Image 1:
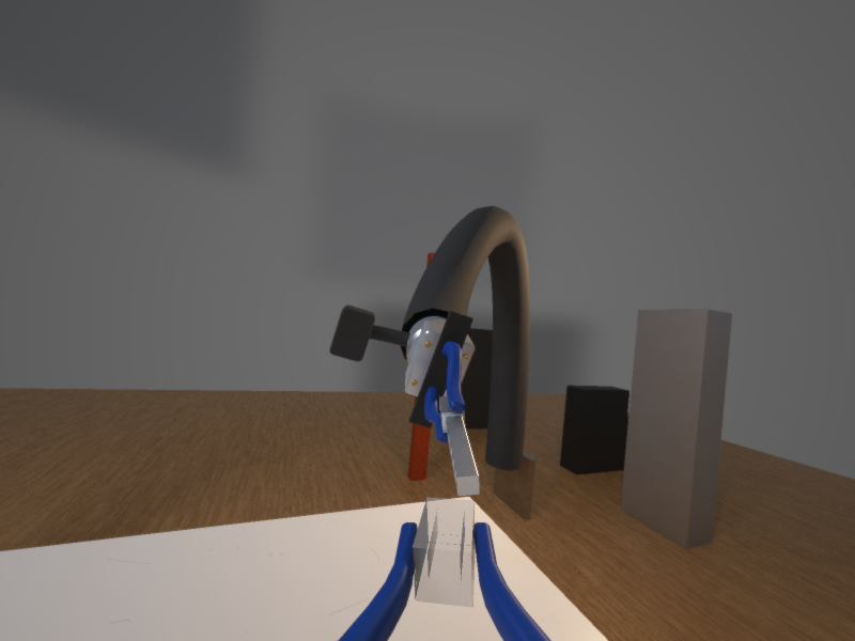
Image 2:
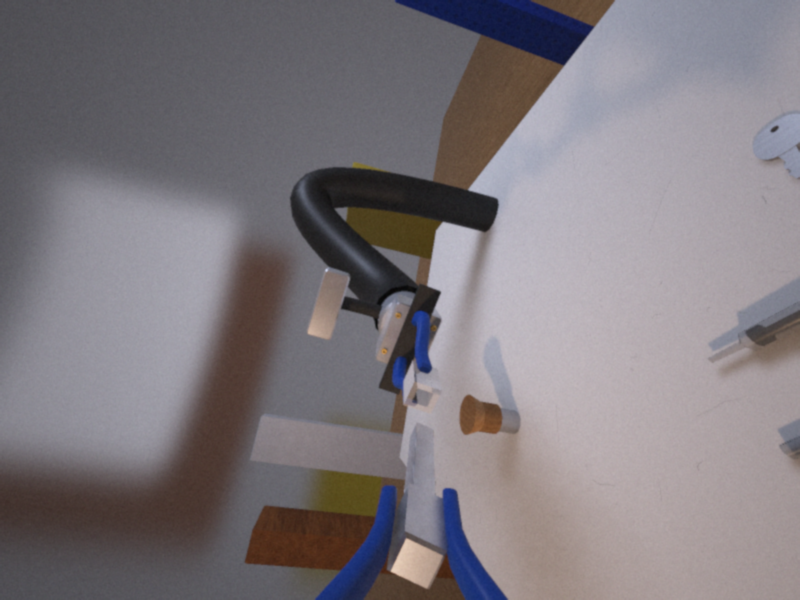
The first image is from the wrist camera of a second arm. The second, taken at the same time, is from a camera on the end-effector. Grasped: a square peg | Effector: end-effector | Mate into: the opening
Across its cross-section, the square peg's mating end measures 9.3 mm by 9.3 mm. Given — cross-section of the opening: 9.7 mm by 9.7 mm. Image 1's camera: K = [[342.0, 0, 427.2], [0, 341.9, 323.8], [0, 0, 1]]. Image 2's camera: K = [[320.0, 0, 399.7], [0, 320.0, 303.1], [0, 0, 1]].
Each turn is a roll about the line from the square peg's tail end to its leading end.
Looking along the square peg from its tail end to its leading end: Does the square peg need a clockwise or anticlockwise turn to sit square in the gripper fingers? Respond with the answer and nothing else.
Anticlockwise

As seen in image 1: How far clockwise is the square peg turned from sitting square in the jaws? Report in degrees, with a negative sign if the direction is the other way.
-24
